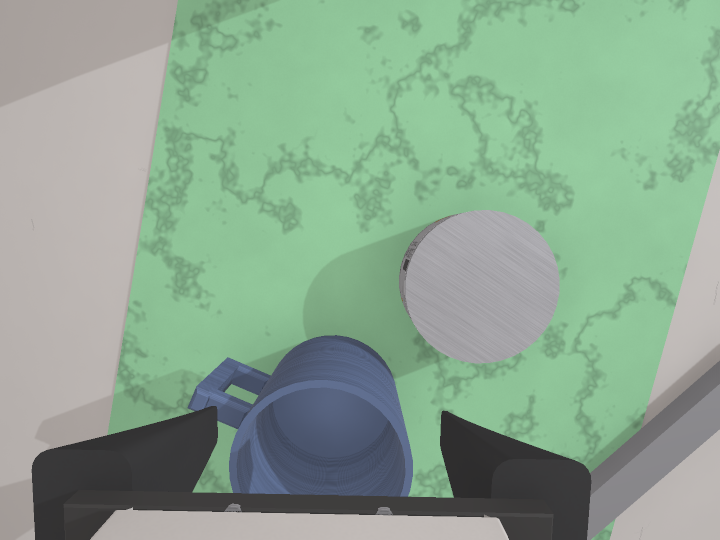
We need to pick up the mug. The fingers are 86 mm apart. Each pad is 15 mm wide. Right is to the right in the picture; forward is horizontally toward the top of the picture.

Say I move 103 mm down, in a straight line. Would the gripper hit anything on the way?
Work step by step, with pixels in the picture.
Path of the gripper's tip: (329, 426) to (341, 350)
Height above the table: 105 mm to 2 mm
After 46 mm, a finger hits the mug at (238, 404).
Answer: Yes.

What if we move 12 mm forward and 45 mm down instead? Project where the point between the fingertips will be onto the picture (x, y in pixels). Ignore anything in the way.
(335, 359)

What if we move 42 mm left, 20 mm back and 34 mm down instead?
(247, 433)

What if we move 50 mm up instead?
(314, 517)

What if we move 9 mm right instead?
(352, 426)
